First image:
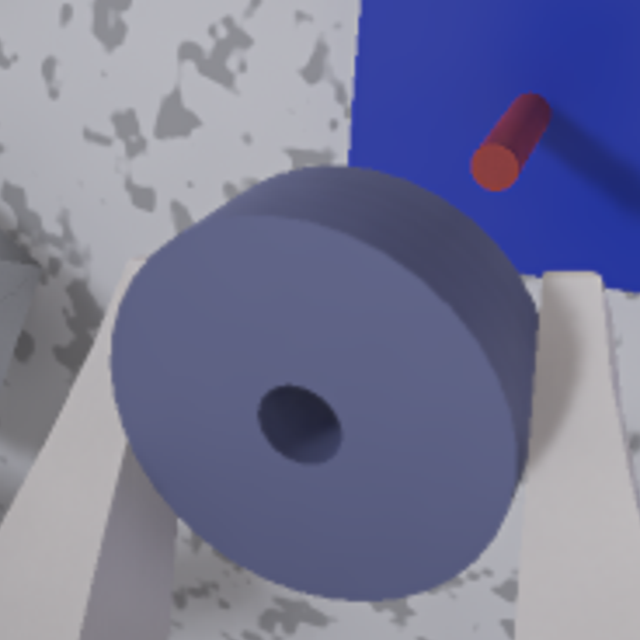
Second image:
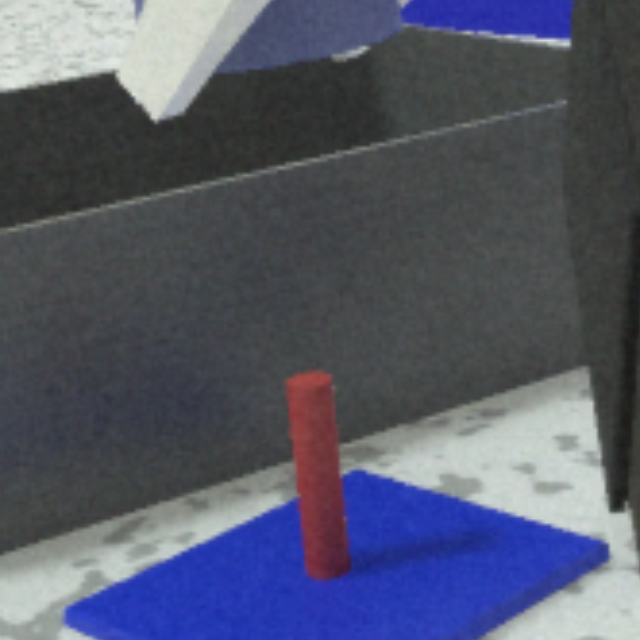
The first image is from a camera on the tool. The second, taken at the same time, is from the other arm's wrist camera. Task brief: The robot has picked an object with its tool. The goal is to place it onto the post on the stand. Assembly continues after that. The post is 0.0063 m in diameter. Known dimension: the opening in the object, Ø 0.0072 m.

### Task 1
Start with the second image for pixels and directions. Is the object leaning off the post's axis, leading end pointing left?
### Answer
No
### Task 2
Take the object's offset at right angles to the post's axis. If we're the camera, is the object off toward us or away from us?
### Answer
toward us
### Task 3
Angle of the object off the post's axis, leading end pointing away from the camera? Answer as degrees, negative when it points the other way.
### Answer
0
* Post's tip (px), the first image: [494, 167]
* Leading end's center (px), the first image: [360, 350]
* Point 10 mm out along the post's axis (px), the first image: [477, 193]
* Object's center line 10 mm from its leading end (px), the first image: [319, 400]
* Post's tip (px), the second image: [308, 380]
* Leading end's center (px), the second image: [273, 45]
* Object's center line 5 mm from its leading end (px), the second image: [268, 8]
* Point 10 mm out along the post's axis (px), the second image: [301, 310]
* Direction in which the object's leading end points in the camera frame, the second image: [0.14, 0.98, 0.12]
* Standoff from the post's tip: 48 mm
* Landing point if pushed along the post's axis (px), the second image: [309, 389]
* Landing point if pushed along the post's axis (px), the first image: [474, 184]
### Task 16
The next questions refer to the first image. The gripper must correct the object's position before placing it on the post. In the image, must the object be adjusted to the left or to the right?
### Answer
To the right
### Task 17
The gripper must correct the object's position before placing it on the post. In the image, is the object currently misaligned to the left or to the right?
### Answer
To the left
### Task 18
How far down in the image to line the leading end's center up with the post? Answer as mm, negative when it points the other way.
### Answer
-2
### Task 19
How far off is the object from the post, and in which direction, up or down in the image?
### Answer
2 mm down
